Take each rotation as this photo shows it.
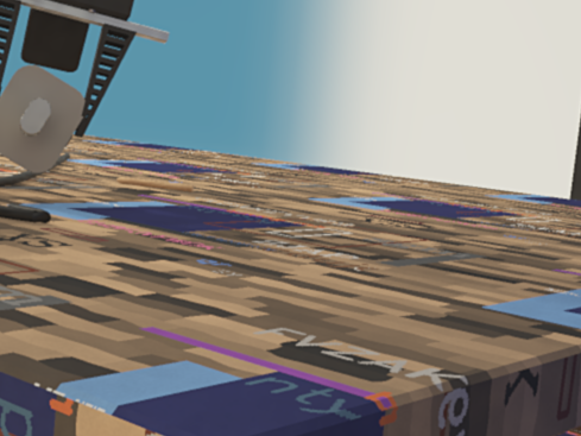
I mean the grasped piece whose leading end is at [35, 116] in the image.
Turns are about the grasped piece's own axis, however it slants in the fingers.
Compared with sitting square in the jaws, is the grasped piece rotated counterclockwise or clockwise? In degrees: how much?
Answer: Clockwise, 17.1°

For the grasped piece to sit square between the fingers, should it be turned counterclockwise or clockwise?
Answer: Counterclockwise
